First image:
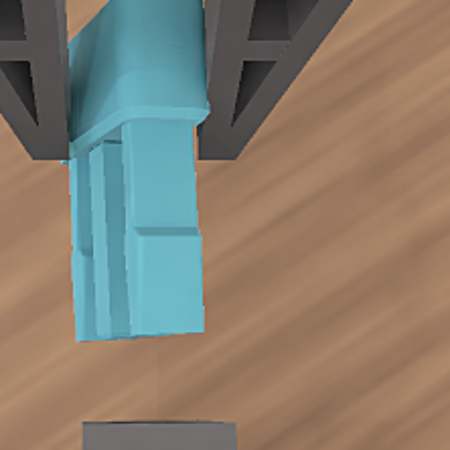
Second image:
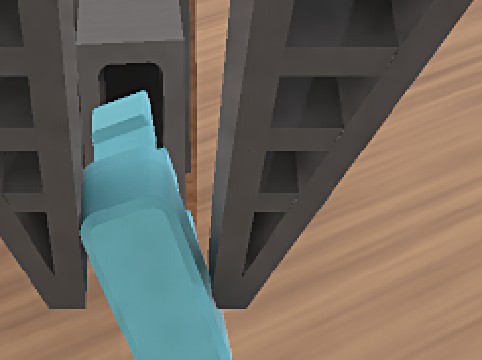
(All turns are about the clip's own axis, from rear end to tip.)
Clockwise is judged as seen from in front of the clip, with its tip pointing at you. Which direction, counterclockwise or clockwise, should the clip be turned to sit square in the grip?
Counterclockwise
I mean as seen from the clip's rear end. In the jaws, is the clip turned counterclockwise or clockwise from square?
Counterclockwise
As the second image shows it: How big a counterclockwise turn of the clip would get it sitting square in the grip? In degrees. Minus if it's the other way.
-20
